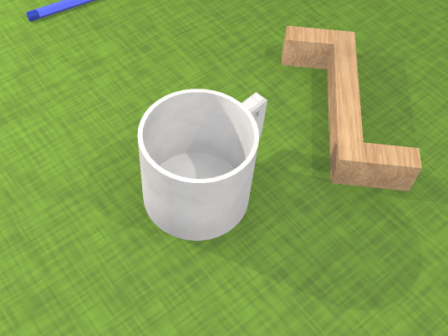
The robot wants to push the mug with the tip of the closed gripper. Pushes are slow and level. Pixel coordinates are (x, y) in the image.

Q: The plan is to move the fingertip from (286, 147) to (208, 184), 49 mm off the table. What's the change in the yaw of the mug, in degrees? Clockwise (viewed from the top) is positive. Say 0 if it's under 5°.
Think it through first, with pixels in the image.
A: In the image, it goes mostly left.
The center of mass is at (202, 166). Projected to the push's height, it's at (202, 154).
The push's line passes below the center of mass.
Pushing left, below the center of mass, turns it clockwise.
Answer: 37
